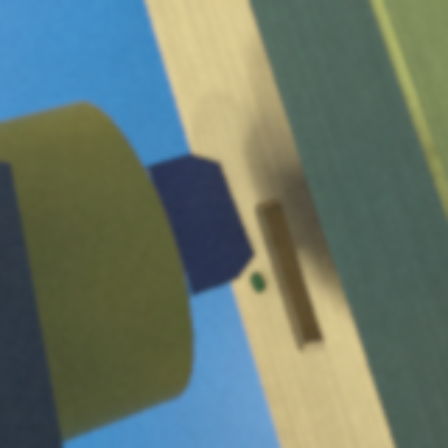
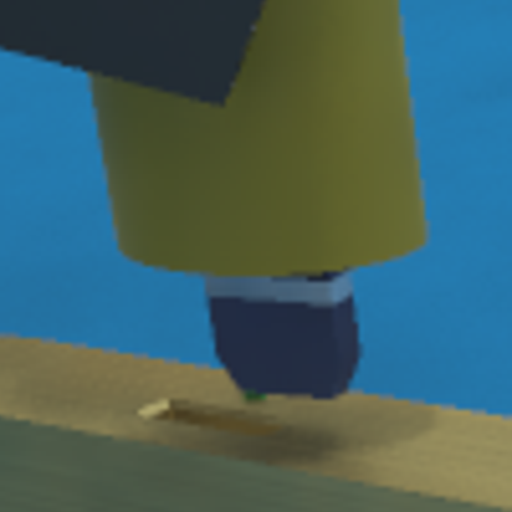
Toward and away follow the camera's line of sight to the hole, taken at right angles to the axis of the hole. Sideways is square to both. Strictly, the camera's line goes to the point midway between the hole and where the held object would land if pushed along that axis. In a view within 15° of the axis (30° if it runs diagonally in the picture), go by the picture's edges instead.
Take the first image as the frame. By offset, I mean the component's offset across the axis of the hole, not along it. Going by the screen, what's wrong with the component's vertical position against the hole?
It's high
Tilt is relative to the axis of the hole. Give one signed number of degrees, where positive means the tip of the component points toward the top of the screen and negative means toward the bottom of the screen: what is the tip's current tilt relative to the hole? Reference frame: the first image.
2.0
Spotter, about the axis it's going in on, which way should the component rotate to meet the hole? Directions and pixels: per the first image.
Clockwise
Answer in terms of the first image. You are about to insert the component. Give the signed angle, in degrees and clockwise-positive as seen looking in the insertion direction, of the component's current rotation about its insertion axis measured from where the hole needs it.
-4.3°
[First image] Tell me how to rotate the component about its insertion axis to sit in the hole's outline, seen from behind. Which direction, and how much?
Clockwise, 4.3 degrees
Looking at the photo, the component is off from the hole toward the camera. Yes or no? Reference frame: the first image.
No
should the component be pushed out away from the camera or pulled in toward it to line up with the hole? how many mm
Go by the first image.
pulled in toward the camera, 2.0 mm
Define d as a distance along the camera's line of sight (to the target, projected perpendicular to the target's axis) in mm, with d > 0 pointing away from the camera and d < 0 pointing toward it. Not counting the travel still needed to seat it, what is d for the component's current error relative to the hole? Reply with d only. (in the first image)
2.0
